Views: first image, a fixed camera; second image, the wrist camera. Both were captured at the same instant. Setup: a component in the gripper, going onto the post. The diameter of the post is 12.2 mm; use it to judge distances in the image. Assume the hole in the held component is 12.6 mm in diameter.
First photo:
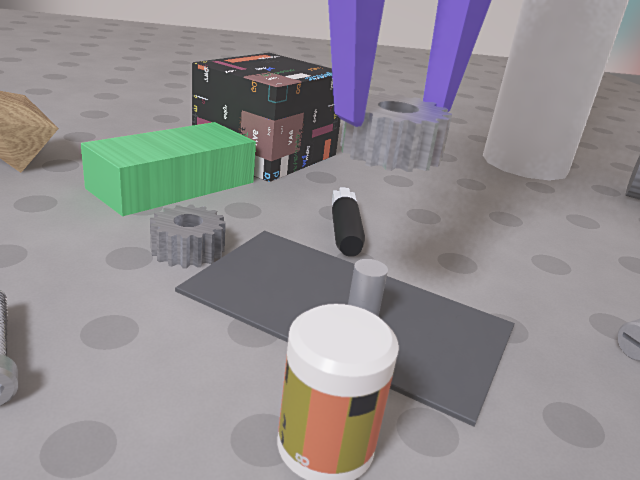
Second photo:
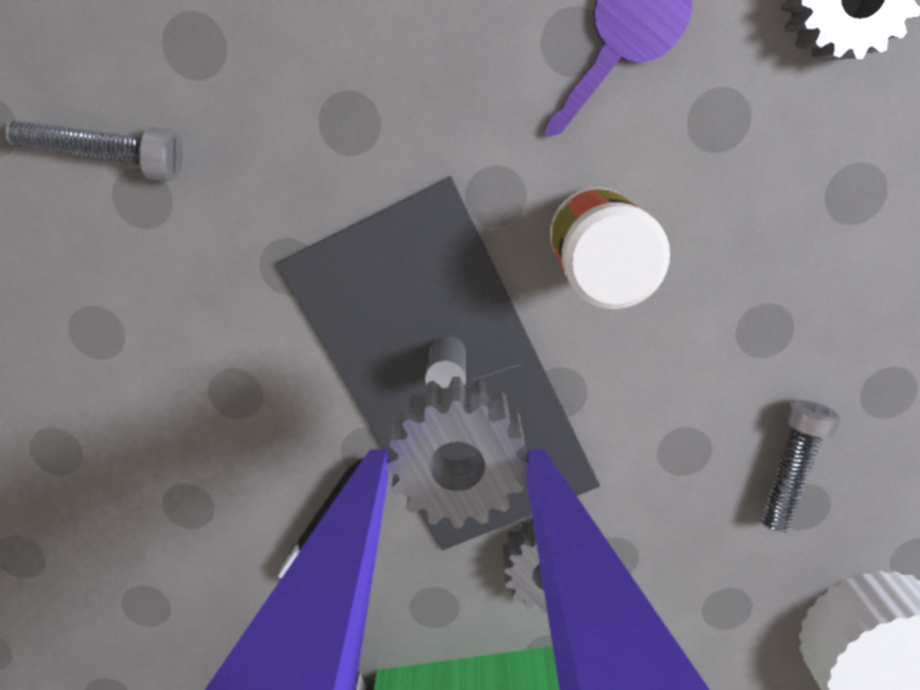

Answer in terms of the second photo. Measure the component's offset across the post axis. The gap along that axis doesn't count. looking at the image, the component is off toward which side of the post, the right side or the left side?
the right side

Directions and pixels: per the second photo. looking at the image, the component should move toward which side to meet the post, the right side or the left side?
the left side

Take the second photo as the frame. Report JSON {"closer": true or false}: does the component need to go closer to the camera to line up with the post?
{"closer": false}
